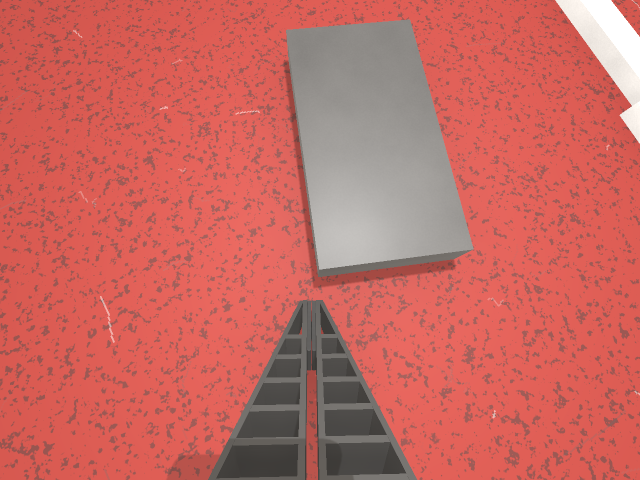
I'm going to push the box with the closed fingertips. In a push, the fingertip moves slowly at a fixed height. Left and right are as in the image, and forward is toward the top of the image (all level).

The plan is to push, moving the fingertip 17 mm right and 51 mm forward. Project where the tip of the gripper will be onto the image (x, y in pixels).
(345, 212)

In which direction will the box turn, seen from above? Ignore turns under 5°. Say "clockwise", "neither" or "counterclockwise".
neither
